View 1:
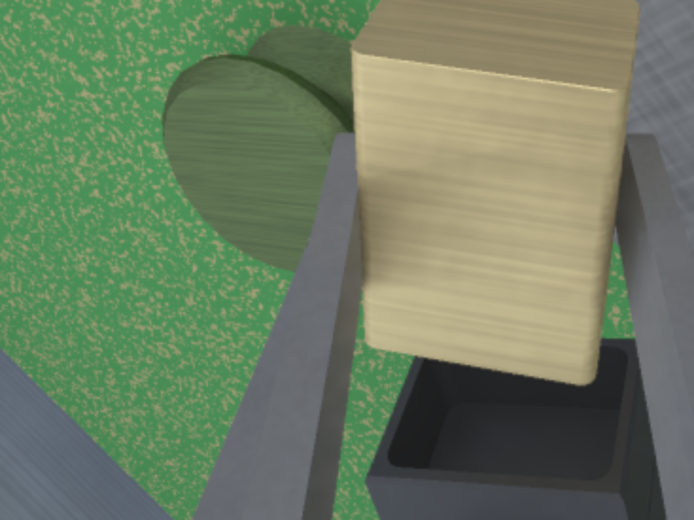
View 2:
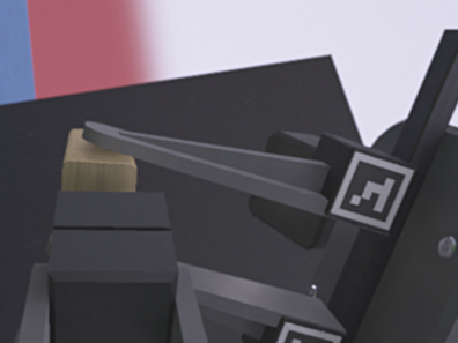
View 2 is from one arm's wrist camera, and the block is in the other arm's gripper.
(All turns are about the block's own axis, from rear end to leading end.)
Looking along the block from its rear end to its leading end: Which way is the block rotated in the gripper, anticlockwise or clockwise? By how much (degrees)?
Clockwise, 13.3 degrees
